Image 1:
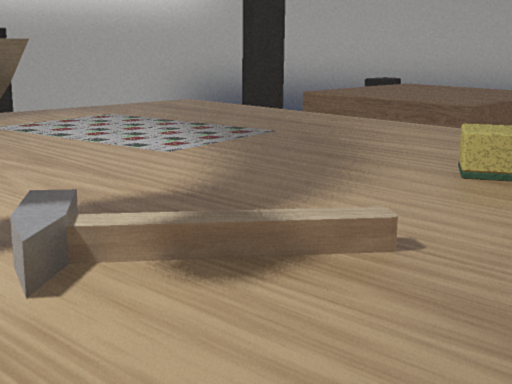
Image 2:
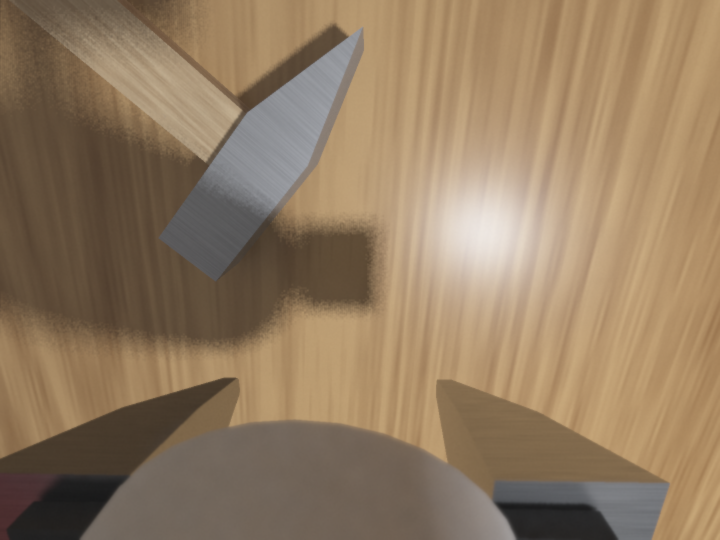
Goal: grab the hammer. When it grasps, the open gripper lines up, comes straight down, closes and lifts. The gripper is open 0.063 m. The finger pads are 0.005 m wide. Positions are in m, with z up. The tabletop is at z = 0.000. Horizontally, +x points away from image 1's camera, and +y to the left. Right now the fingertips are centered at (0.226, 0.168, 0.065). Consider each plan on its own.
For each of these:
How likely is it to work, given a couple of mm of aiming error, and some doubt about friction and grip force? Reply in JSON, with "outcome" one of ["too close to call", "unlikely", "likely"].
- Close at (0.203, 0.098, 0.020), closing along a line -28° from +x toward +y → {"outcome": "too close to call"}
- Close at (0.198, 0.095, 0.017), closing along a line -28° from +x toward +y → {"outcome": "unlikely"}
